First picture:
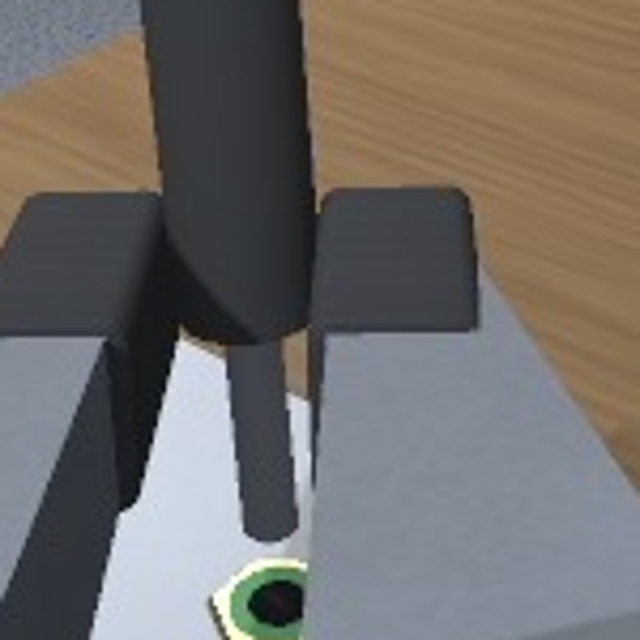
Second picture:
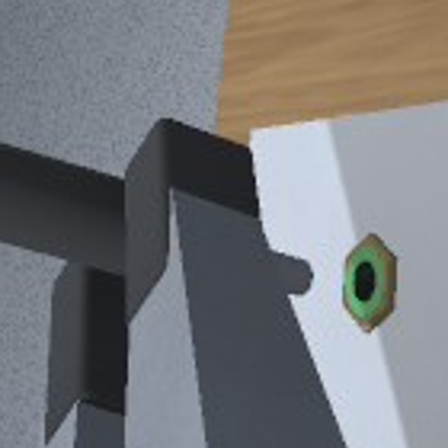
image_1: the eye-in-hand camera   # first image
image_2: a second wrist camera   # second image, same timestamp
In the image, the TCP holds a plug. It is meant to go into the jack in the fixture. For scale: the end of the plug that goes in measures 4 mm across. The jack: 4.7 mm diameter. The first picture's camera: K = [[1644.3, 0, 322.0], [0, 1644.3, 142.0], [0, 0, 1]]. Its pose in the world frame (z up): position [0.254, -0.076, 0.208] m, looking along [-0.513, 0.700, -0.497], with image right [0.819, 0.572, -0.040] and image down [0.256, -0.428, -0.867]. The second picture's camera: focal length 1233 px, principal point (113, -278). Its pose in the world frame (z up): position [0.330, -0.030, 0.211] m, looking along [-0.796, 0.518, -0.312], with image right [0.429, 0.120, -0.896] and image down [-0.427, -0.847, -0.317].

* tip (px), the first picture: (271, 531)
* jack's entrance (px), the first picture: (279, 603)
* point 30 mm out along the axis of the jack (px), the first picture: (254, 267)
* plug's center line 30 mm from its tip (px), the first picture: (233, 142)
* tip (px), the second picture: (307, 279)
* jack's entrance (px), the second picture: (364, 281)
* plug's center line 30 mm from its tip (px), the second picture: (67, 210)
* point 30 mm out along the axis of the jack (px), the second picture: (140, 233)
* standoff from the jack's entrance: 8.5 mm
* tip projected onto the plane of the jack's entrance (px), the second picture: (368, 292)
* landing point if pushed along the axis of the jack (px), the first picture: (277, 618)
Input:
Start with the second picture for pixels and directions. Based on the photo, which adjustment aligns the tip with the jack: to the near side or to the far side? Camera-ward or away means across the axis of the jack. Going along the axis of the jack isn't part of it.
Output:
far side
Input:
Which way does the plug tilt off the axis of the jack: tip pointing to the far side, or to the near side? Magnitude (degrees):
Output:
near side, 6°
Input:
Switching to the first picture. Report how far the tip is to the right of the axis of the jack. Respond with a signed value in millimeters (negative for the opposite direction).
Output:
-0.2
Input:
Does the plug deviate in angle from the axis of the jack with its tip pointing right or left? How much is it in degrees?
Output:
right, 1°
